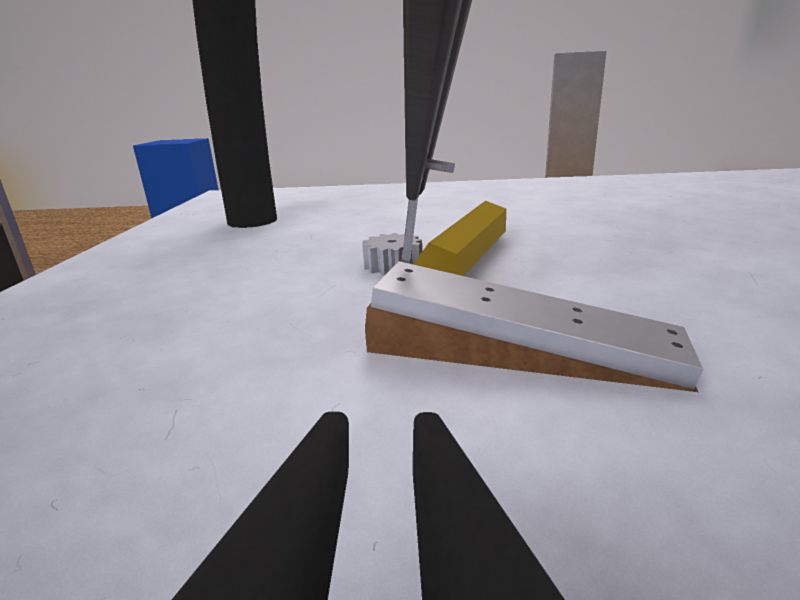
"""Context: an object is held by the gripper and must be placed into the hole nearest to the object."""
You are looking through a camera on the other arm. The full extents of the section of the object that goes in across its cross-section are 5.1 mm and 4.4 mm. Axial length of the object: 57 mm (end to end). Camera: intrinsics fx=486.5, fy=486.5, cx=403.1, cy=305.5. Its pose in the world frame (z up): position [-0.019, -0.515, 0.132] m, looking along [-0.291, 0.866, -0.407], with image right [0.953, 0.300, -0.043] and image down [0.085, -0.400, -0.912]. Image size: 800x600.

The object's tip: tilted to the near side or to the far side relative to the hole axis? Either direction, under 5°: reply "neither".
neither
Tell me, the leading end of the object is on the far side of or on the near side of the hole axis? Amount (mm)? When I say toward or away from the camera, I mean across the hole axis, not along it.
far side, 0.8 mm
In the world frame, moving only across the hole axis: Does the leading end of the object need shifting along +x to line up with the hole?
yes
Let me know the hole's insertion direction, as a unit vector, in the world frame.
[-0.17, 0.00, -0.99]
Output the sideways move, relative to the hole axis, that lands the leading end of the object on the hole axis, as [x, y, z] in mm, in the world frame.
[2.4, -0.2, -0.4]
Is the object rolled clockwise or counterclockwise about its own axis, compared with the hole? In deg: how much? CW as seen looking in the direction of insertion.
Can't tell exactly from this view: somewhere between 31° clockwise and 21° counterclockwise. A closer look or another angle would help.
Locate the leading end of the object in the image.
(406, 259)
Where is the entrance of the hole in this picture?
(408, 270)
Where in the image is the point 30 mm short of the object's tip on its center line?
(412, 208)
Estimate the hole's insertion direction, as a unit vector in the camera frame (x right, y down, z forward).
[-0.12, 0.89, 0.45]
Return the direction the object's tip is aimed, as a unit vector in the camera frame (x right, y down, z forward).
[-0.11, 0.87, 0.49]
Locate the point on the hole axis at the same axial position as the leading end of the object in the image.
(410, 260)
